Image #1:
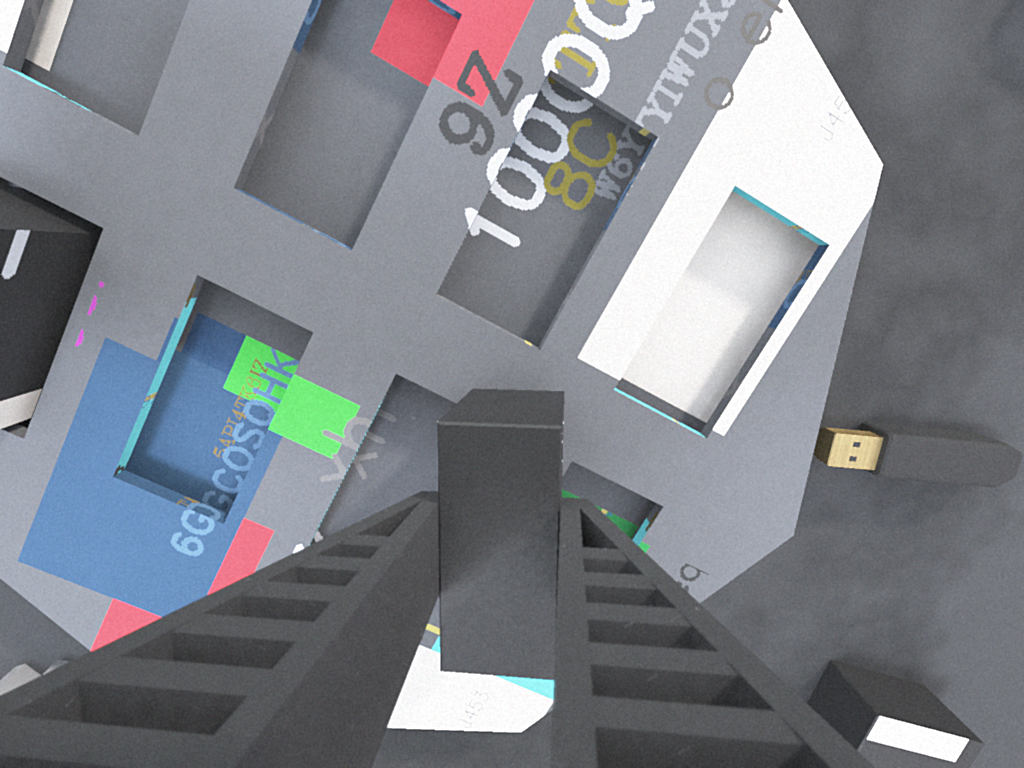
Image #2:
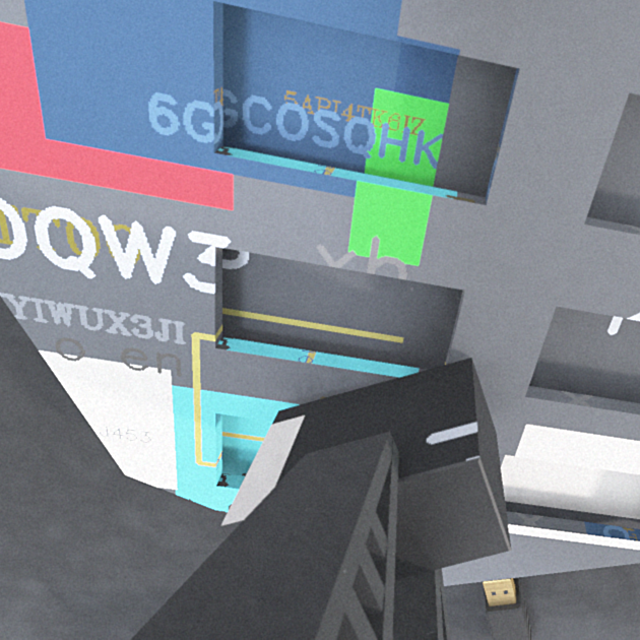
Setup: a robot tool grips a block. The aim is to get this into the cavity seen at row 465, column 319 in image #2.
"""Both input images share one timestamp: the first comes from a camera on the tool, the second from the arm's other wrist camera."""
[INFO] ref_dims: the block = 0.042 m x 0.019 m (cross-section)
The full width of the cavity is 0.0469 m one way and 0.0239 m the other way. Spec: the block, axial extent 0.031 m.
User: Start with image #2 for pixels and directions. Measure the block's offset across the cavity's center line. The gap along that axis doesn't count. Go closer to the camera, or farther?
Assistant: Farther.
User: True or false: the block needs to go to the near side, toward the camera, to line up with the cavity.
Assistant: False
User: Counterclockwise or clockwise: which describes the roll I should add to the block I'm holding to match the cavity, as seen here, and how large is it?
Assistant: Clockwise, 28°.
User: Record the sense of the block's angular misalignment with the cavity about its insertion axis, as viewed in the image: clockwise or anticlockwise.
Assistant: anticlockwise
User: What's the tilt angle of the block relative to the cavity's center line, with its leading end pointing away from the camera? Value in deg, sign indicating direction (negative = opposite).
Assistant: 10
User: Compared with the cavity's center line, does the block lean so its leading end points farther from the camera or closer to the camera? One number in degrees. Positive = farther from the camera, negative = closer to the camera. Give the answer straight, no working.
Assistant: 10
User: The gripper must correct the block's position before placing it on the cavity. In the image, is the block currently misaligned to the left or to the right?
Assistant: To the right
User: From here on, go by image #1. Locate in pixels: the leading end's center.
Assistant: (517, 486)
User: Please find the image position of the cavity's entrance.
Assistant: (566, 569)
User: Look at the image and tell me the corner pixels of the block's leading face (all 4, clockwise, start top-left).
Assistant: (472, 388), (564, 390), (559, 581), (472, 576)
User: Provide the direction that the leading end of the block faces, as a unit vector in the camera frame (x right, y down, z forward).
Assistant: [0.10, -0.15, 0.98]
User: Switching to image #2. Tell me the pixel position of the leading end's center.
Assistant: (389, 420)
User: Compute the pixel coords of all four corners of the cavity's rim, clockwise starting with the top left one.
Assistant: (215, 413), (427, 443), (411, 511), (215, 486)
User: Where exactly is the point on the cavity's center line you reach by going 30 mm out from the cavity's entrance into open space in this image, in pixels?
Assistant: (281, 599)
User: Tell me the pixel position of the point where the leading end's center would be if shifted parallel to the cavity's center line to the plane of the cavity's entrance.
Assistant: (391, 409)
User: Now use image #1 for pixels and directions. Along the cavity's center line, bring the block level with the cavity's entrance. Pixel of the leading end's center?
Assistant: (516, 480)
